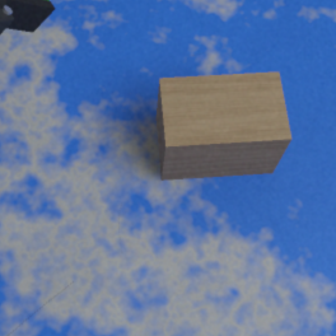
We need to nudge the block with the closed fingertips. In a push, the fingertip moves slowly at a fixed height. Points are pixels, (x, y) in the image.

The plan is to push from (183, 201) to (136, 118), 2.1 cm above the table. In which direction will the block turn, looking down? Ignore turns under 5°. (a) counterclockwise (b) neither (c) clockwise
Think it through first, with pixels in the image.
In the image, it goes mostly up.
The center of mass is at (218, 127). Projected to the push's height, it's at (216, 134).
The push's line passes left of the center of mass.
Pushing up, left of the center of mass, turns it clockwise.
Answer: c
